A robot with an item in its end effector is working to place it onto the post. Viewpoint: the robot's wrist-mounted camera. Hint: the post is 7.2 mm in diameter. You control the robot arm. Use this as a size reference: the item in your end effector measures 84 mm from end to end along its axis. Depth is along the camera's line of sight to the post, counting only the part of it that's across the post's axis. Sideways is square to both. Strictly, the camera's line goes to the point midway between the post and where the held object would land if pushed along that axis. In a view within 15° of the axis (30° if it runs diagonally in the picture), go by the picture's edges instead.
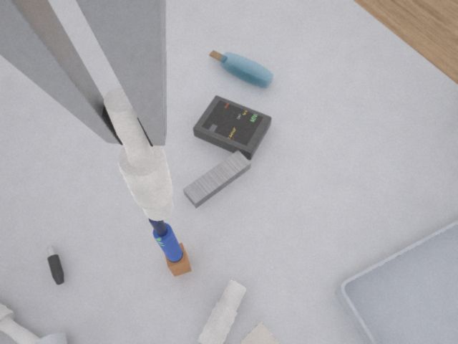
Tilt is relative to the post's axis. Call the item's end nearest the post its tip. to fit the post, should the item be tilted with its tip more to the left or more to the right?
right

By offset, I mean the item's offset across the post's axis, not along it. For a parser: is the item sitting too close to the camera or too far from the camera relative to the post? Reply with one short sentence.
It is too close to the camera.

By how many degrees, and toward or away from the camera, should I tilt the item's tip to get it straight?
2 degrees, toward the camera.

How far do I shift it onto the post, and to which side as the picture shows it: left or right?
4 mm to the left
